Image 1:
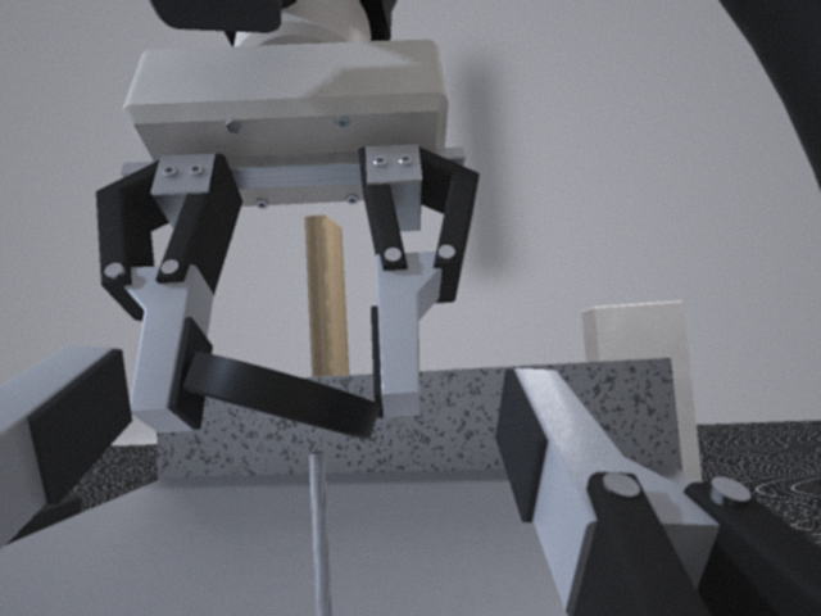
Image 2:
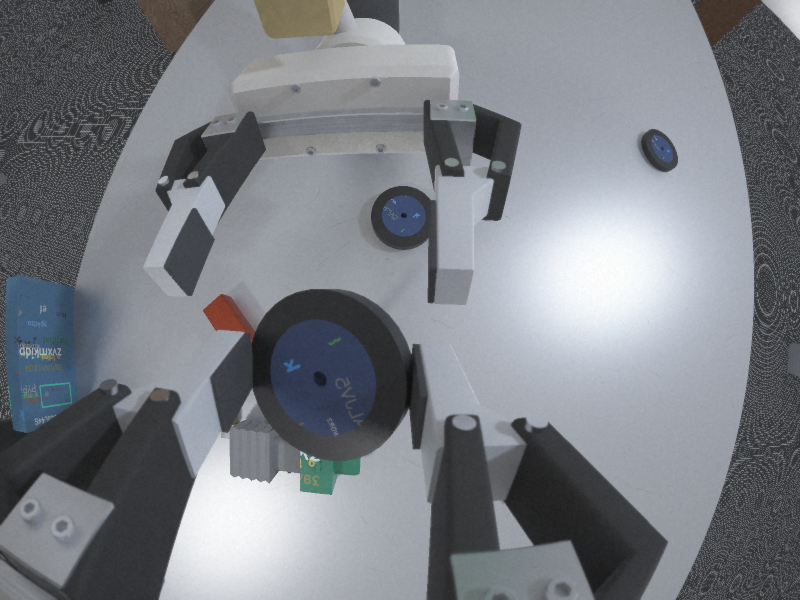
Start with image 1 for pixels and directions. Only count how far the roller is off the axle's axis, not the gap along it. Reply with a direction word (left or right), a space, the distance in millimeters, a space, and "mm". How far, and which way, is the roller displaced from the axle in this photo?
left 8.9 mm

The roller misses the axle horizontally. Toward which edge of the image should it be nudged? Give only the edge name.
right

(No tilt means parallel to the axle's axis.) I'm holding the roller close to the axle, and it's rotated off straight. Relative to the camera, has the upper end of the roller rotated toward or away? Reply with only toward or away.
away

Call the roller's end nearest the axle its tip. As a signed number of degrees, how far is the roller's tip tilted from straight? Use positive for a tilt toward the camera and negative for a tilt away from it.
+6°

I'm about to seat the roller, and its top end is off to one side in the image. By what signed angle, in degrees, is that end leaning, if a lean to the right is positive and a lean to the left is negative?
20°

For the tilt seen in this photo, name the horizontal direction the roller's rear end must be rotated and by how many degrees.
Left, 20°

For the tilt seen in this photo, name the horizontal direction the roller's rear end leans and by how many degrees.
Right, 20°

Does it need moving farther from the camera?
No.

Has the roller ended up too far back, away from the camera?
Yes

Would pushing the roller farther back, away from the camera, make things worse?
Yes
